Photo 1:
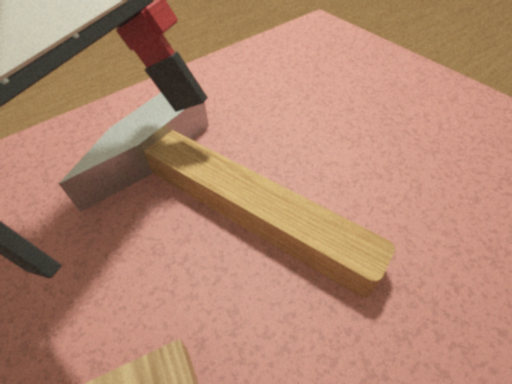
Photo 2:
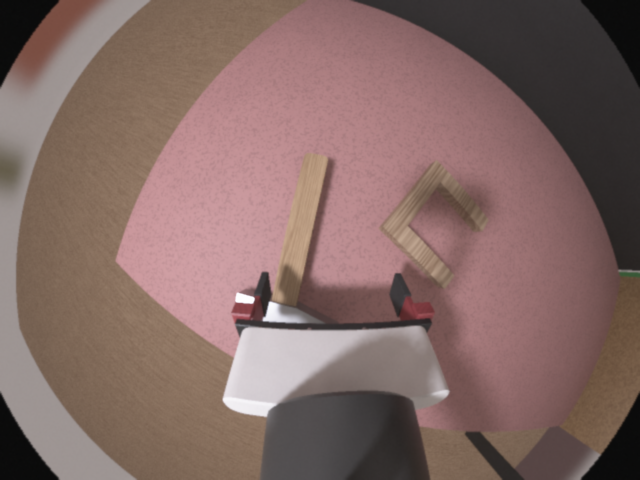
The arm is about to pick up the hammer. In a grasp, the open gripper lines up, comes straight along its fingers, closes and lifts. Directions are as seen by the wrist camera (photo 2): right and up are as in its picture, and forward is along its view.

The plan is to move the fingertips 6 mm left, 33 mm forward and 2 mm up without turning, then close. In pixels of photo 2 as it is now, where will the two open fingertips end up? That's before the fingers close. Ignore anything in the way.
(271, 274) and (375, 276)

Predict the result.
It's held firmly, and lifts cleanly.

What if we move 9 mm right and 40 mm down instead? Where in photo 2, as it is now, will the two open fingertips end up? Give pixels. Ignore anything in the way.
(282, 327) and (398, 326)

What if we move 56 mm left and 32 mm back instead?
(194, 287) and (330, 295)

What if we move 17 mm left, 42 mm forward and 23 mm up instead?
(263, 252) and (364, 254)

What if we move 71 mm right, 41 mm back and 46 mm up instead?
(363, 226) and (485, 231)
